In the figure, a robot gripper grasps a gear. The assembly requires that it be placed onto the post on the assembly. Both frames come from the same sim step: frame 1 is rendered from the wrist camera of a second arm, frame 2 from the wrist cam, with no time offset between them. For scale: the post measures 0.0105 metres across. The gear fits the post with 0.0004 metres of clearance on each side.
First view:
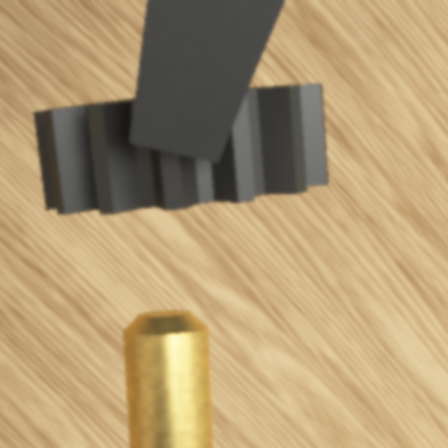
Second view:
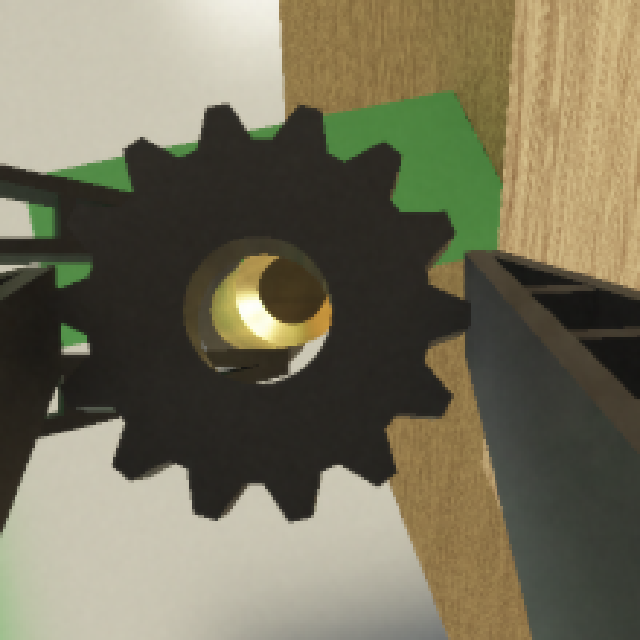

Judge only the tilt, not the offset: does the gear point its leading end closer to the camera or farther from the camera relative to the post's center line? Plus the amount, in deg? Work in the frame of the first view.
7° farther
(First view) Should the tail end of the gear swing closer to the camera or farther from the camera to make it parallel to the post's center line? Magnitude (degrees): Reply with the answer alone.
7° farther
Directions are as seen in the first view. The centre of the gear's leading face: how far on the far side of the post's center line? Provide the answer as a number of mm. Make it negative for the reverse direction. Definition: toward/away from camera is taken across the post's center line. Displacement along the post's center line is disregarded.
-4.0
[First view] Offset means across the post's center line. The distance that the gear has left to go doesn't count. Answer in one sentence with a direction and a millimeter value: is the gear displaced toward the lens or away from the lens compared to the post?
It is displaced 4.0 mm toward the lens.
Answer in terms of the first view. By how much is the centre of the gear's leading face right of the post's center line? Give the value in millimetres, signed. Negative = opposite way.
3.2
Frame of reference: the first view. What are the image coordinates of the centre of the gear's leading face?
(187, 191)
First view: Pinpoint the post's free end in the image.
(164, 313)
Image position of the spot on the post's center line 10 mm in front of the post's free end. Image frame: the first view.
(161, 231)
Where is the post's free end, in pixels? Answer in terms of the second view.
(292, 289)
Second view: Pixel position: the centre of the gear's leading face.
(264, 322)
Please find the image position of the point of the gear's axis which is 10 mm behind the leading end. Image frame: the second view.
(258, 311)
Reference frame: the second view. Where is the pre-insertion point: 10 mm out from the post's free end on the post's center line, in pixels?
(303, 283)
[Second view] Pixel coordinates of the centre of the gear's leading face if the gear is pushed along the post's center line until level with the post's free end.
(251, 326)
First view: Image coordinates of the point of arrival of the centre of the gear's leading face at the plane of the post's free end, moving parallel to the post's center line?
(191, 315)
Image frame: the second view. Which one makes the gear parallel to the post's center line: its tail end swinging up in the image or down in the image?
Down
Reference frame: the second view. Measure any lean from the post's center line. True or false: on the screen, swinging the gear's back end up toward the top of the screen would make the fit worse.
True
